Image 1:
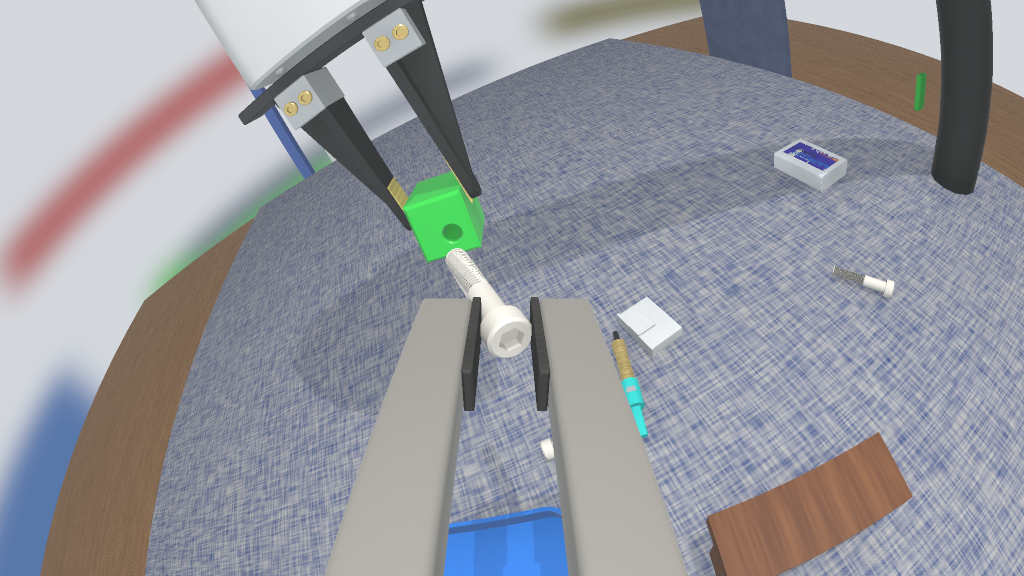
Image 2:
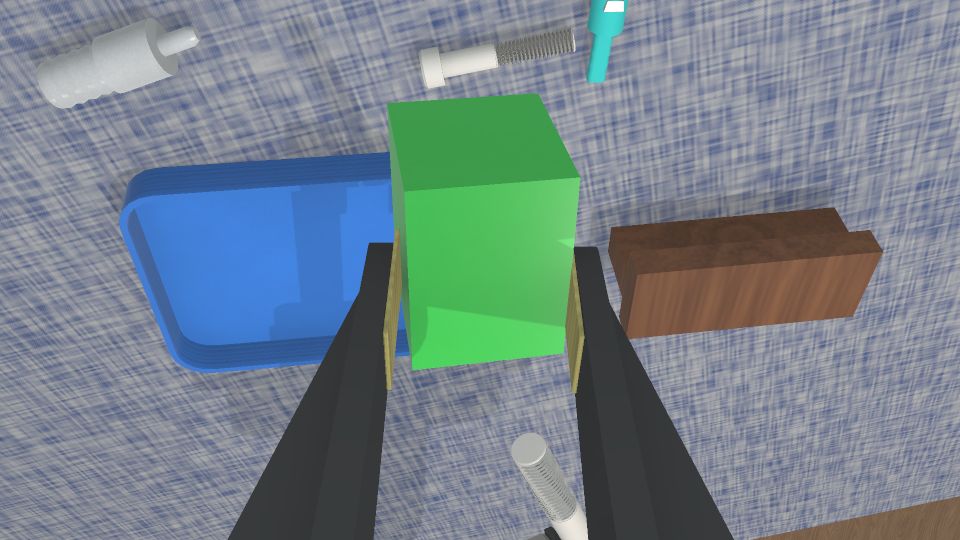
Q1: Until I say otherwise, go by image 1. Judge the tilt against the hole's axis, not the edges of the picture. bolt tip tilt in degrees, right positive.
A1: -20
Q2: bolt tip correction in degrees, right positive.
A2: 20
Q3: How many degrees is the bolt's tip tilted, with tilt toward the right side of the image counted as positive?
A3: -20°
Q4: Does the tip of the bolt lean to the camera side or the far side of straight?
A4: It leans to the far side, by 8°.
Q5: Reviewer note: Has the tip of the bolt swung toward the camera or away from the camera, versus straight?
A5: The tip has swung 8° away from the camera.
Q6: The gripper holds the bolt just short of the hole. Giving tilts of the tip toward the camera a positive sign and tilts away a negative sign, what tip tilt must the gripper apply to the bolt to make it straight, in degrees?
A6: +8°
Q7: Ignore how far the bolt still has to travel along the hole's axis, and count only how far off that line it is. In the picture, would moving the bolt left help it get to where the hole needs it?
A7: Yes
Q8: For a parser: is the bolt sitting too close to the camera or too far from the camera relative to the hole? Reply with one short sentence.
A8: It is too close to the camera.
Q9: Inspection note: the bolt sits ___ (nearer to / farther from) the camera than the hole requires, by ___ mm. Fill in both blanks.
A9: Nearer to, 8.6 mm
